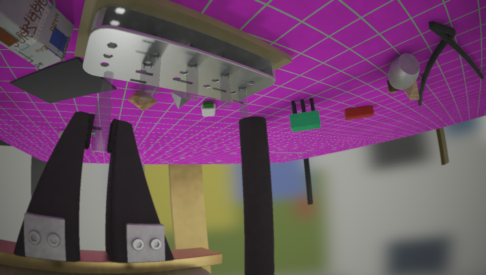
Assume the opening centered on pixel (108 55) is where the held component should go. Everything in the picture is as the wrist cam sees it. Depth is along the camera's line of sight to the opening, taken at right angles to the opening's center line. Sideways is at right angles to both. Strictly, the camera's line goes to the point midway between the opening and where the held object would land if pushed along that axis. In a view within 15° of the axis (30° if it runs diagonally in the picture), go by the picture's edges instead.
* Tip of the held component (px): (109, 72)
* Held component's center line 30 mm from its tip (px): (101, 133)
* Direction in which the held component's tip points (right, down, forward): [-0.01, -0.99, 0.16]
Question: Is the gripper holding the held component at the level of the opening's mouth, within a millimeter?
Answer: No
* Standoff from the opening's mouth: 18.9 mm
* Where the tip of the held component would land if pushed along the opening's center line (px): (114, 41)
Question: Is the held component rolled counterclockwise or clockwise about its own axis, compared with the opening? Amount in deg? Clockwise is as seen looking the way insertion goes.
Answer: Unclear from this view: somewhere between 22 degrees clockwise and 24 degrees counterclockwise. I'd look again from closer, or from another side.
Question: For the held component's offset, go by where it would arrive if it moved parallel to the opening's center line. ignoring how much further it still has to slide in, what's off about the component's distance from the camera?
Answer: it's too close
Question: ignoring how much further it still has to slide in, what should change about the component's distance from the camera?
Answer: make it farther
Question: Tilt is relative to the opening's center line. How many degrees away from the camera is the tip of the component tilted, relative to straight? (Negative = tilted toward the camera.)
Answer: -4°
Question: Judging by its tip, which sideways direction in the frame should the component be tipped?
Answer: Left
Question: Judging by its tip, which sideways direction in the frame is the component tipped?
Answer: Right
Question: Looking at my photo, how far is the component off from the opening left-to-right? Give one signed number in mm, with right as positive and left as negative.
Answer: +2.3 mm
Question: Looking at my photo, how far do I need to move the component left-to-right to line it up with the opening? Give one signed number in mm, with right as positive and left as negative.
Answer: -2.3 mm
